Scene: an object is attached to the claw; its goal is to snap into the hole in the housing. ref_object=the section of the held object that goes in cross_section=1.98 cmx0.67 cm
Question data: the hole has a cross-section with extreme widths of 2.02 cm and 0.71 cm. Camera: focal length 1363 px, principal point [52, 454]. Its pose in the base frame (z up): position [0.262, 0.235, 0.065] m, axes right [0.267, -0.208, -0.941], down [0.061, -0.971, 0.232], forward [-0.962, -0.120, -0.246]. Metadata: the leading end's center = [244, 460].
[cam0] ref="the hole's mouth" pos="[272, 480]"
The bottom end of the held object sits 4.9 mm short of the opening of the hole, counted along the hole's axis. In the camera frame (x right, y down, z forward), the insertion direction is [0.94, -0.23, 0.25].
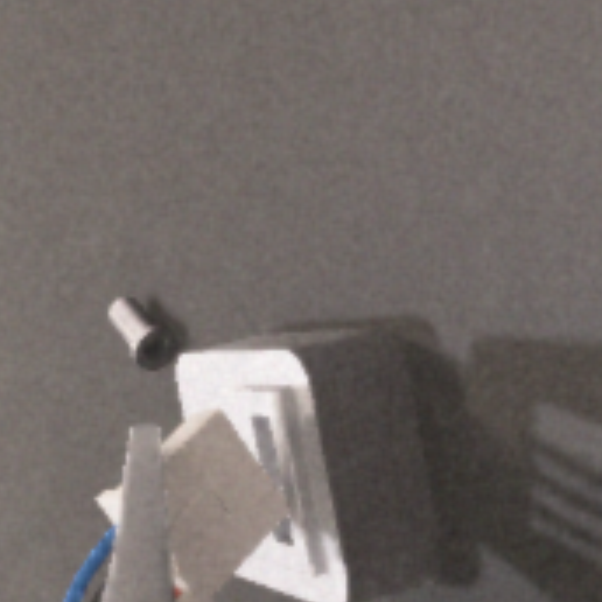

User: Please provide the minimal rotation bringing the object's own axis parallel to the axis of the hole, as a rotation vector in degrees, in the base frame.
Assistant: [-25, -15, 0]
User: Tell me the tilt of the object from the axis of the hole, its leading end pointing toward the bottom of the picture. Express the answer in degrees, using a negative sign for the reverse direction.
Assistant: -27
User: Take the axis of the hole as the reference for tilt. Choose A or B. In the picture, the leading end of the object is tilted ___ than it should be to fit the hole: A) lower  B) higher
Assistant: B
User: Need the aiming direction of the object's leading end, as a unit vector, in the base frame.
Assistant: [-0.25, 0.43, -0.87]
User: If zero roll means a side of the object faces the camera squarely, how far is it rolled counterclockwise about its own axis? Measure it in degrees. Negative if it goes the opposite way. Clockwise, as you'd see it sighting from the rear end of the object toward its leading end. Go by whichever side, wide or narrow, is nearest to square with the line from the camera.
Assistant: -23
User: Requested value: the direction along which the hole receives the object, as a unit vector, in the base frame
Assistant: [0.00, 0.00, -1.00]
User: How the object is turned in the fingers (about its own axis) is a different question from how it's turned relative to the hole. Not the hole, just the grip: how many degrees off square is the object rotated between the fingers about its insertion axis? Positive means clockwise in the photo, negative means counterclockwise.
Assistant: -22°
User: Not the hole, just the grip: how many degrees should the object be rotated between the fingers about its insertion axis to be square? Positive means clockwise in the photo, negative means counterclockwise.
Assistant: 22°
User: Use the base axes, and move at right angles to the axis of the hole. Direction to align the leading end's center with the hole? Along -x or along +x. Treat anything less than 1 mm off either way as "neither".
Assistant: -x
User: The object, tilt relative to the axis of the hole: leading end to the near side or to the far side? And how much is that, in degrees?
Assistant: 11 degrees to the far side
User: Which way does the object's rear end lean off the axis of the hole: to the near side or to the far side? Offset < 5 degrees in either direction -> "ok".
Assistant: Near side
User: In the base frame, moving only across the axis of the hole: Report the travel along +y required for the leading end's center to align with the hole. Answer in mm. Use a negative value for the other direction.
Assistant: -4.5
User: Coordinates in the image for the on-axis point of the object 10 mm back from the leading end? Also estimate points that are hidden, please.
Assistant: [202, 503]
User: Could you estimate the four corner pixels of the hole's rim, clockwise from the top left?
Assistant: [250, 414], [269, 416], [294, 547], [274, 541]
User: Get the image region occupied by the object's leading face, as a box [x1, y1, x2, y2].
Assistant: [195, 406, 293, 511]
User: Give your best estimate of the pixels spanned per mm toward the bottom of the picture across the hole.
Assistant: 6.6
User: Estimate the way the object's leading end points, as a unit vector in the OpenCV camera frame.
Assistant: [0.67, -0.63, 0.40]
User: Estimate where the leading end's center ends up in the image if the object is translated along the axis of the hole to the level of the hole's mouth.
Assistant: [274, 452]
